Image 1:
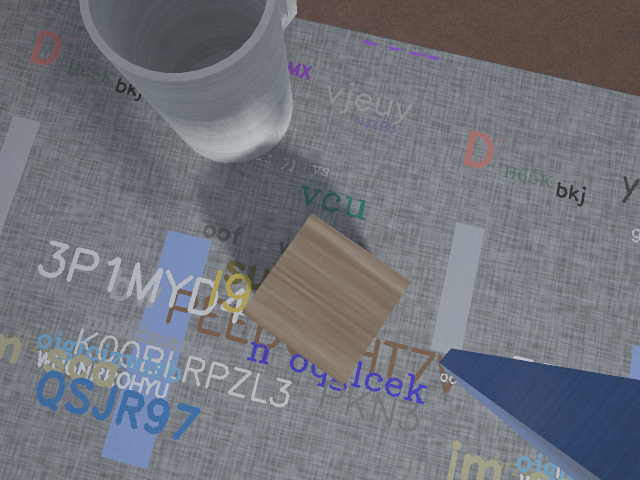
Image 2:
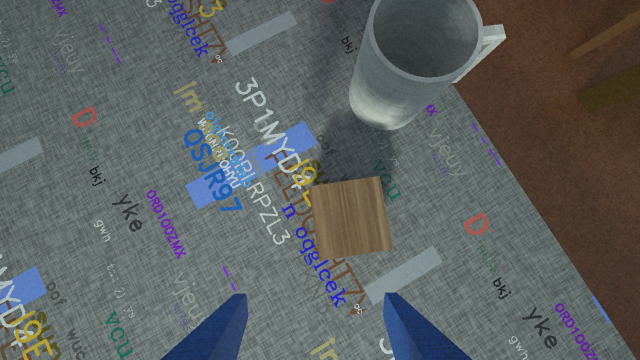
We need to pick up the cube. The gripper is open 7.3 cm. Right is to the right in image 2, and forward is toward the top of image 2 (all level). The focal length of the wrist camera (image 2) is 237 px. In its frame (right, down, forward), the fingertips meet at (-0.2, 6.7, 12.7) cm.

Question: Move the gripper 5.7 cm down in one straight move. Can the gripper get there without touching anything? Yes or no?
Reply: Yes
